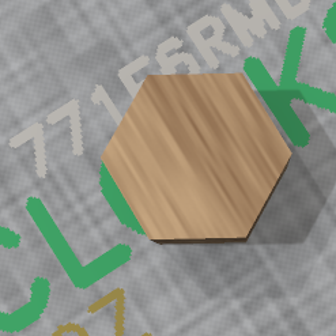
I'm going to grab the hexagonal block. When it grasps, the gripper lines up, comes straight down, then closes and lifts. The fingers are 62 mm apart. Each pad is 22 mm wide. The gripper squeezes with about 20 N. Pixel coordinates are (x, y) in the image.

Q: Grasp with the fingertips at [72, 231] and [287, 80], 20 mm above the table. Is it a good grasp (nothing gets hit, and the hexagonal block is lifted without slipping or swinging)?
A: Yes
